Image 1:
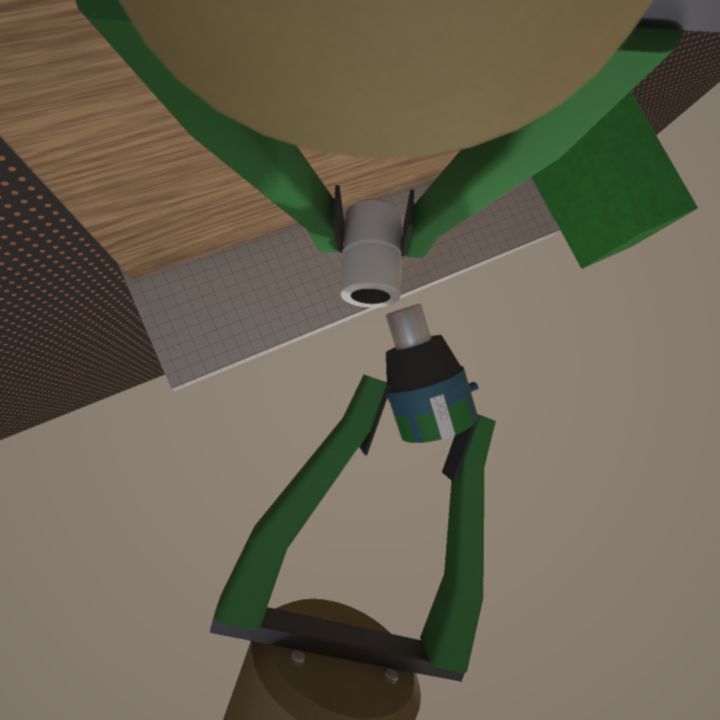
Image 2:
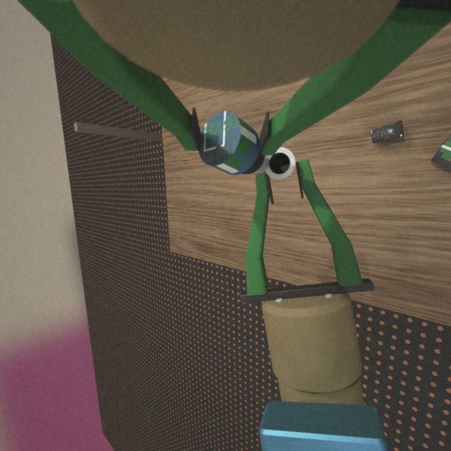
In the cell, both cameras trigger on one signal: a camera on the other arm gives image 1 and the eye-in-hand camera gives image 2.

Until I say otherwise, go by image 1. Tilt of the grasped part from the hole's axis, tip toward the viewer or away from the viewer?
Toward

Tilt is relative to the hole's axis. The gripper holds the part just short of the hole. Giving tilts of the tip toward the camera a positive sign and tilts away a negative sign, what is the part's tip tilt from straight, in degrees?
+23°

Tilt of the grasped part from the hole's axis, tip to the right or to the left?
Left

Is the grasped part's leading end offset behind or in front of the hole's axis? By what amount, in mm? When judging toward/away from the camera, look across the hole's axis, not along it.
2.6 mm behind

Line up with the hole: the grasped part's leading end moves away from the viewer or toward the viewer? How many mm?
2.6 mm toward
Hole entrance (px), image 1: [370, 296]
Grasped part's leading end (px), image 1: [402, 308]
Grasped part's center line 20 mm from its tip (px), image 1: [419, 363]
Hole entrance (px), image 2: [279, 163]
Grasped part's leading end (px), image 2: [261, 163]
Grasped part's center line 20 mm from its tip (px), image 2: [243, 153]
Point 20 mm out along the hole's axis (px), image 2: [277, 162]
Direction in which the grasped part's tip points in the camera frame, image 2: [0.60, 0.10, 0.79]
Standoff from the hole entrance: 3.1 mm
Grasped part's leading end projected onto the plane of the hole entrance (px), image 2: [261, 164]
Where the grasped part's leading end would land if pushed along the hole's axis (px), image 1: [403, 300]

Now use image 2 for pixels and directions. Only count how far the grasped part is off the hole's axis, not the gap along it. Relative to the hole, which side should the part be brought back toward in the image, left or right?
Right

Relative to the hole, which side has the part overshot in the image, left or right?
Left

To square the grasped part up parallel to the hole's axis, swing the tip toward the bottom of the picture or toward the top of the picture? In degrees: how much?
16 degrees up
